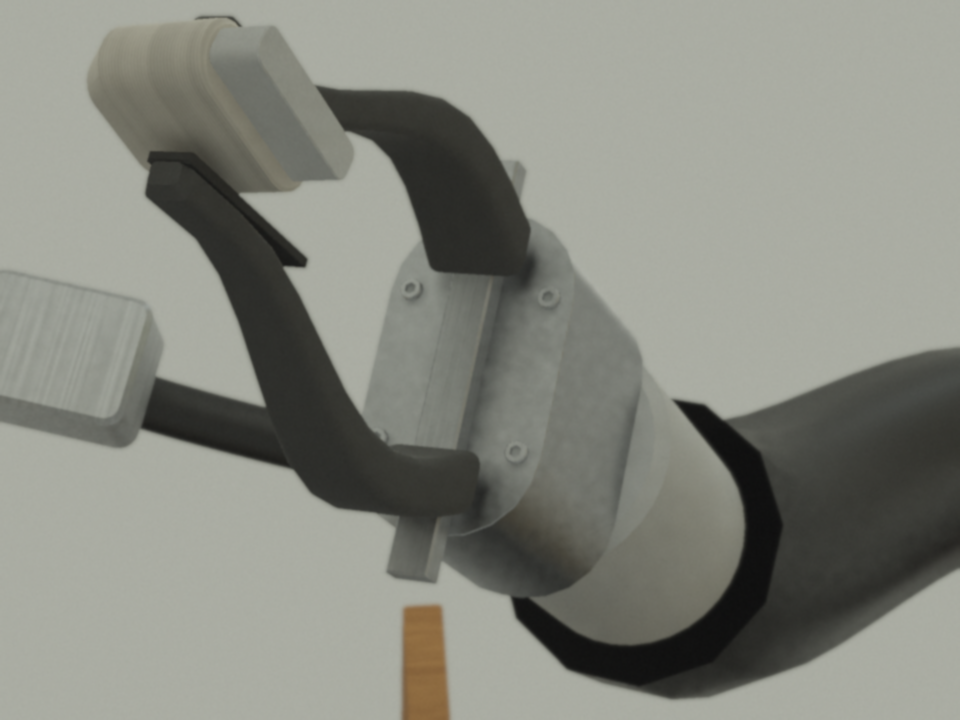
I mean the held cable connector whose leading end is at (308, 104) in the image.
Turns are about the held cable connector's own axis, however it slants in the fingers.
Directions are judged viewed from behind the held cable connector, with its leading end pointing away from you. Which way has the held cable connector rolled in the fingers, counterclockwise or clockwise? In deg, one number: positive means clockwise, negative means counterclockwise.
-15
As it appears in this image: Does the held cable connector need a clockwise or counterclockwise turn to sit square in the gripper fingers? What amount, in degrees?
15° counterclockwise
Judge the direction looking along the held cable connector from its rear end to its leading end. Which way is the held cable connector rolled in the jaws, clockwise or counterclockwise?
counterclockwise
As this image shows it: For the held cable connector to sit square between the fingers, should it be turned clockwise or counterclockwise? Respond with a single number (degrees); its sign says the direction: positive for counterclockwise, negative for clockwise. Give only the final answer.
15
